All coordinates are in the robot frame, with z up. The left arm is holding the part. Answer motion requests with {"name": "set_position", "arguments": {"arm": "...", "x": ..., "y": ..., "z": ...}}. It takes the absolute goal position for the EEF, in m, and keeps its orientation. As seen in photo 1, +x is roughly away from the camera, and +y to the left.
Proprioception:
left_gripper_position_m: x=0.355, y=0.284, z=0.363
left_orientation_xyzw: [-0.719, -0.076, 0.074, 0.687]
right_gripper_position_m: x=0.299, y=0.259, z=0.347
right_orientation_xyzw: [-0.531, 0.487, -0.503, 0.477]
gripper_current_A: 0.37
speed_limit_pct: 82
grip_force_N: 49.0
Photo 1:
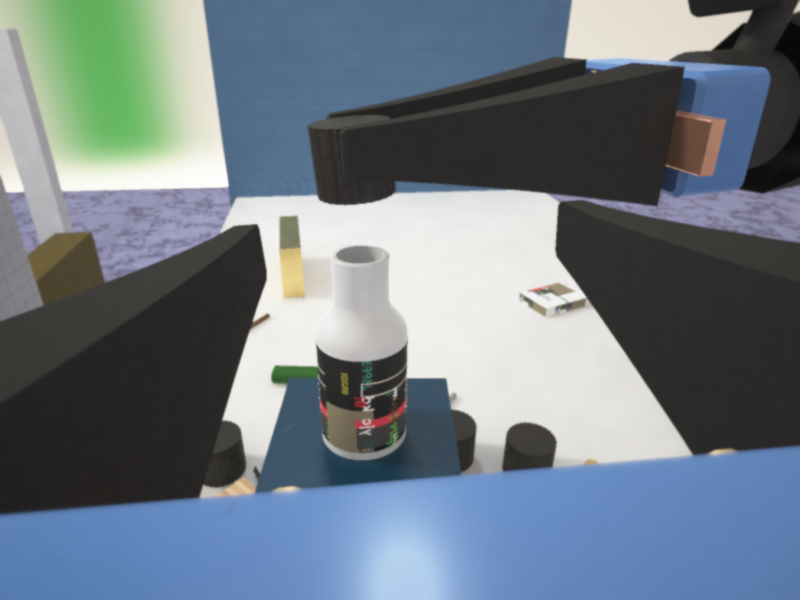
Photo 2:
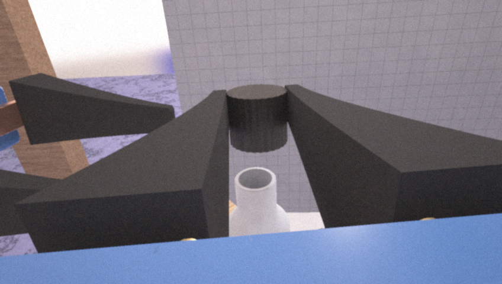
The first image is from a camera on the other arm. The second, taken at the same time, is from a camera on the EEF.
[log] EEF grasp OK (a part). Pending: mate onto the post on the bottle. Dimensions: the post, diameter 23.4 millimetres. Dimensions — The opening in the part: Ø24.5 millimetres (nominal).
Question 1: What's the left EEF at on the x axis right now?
0.355 m
